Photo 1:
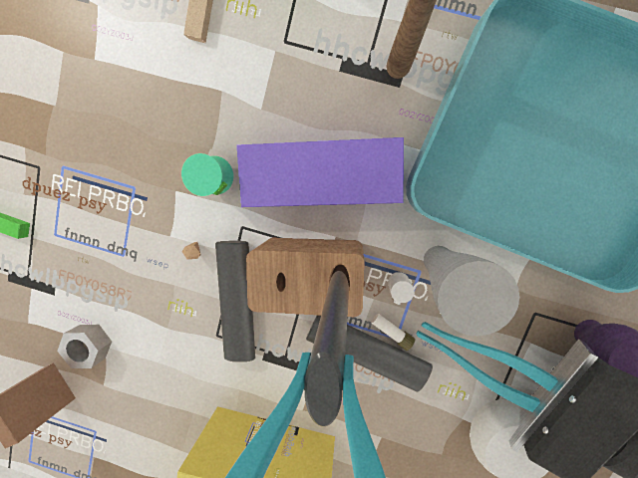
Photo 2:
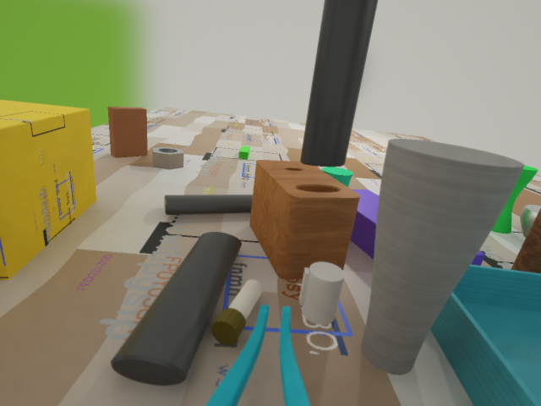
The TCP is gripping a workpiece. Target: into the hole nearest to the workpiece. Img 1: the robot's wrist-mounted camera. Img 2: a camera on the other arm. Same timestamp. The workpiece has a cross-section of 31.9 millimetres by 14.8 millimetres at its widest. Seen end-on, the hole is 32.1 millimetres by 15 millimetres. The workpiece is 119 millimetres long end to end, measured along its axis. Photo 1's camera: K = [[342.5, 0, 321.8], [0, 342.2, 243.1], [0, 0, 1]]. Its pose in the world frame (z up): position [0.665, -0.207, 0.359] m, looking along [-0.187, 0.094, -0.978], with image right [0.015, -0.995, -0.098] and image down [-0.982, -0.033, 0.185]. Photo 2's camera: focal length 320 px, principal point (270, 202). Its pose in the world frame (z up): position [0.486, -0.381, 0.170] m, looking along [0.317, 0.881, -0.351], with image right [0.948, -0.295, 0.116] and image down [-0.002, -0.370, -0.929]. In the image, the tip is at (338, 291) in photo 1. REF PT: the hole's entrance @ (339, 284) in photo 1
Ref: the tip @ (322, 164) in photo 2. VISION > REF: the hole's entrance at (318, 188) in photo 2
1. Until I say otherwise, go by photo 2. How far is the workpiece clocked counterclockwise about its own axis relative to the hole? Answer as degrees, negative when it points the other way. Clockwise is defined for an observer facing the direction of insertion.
0
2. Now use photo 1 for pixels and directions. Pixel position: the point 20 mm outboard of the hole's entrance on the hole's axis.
(338, 293)
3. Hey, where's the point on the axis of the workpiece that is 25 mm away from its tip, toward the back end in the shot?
(336, 304)
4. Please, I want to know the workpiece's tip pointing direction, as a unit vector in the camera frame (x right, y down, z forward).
[0.10, -0.18, 0.98]
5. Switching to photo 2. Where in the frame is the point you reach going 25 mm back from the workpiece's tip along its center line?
(329, 125)
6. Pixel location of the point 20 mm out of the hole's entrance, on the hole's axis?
(323, 159)
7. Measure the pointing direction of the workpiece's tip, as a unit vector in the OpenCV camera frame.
[-0.12, 0.93, 0.35]
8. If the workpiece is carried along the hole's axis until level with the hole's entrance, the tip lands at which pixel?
(318, 188)
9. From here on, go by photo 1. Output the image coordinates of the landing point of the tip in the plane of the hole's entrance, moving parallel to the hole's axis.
(339, 284)
